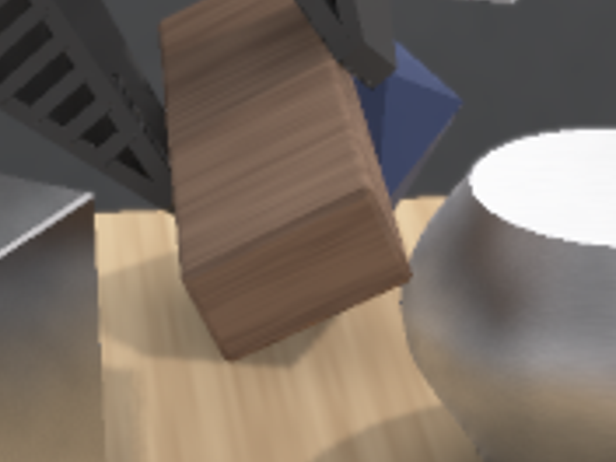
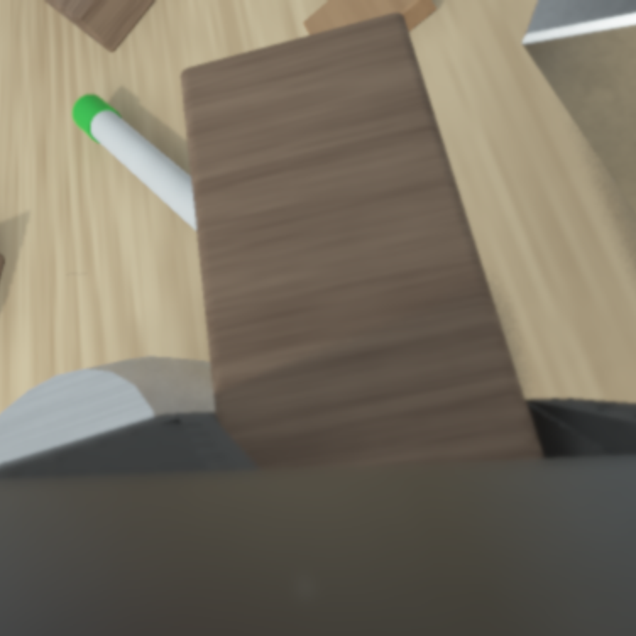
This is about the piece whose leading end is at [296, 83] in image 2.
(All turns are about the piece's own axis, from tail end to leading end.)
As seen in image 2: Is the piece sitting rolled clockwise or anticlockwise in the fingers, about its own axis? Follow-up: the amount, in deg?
anticlockwise, 15°

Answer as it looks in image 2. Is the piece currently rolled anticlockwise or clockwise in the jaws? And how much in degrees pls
anticlockwise, 15°
